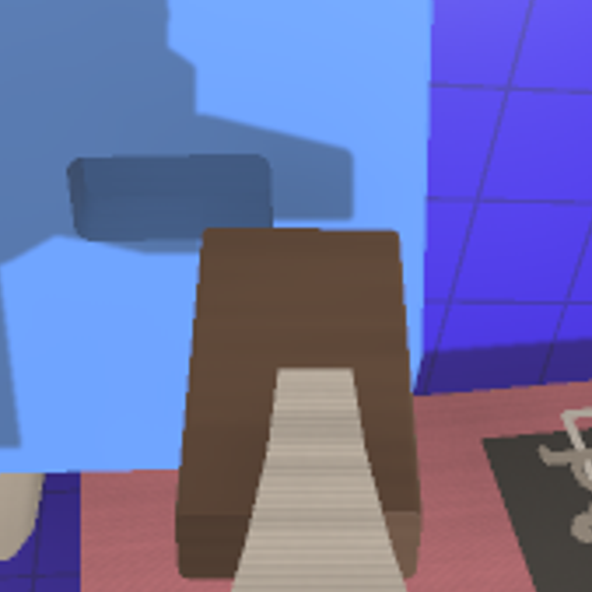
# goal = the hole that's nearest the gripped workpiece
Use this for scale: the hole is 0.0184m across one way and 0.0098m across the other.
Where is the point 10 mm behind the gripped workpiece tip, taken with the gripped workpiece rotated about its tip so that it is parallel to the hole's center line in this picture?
(300, 345)
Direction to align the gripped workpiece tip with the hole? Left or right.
left
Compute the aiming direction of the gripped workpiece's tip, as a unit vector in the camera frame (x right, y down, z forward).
[-0.02, -0.56, 0.83]
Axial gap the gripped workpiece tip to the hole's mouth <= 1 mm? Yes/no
no
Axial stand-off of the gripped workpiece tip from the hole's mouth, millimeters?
8.1 mm
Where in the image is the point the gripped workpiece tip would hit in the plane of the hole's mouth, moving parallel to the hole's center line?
(300, 201)
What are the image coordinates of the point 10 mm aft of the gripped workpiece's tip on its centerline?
(299, 355)
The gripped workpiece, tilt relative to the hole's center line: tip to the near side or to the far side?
near side
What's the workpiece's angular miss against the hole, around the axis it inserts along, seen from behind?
2.2 degrees clockwise
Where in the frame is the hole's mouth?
(171, 198)
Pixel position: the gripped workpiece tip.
(300, 260)
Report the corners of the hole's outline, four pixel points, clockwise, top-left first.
(64, 157), (270, 153), (273, 237), (76, 242)
